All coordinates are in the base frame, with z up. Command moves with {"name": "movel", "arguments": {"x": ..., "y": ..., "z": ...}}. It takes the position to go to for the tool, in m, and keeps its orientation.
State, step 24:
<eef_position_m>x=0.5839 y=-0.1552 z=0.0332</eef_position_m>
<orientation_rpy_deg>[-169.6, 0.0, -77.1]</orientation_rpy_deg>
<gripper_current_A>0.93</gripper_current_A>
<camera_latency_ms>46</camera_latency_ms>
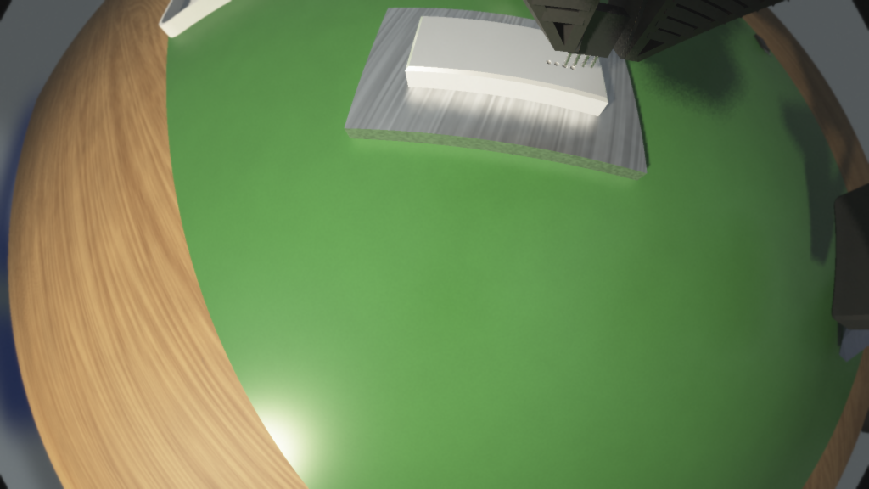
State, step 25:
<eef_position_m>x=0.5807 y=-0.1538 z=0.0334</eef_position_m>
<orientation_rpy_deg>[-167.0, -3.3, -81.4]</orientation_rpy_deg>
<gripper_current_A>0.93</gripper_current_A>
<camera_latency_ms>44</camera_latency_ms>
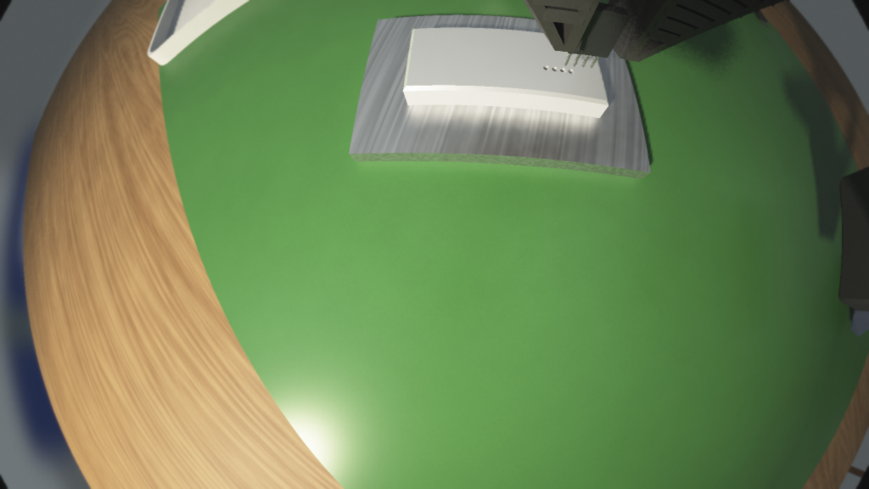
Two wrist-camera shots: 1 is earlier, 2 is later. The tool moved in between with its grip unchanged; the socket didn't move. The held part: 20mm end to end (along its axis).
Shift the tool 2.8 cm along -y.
{"name": "movel", "arguments": {"x": 0.5807, "y": -0.1818, "z": 0.0334}}
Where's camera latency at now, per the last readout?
44 ms
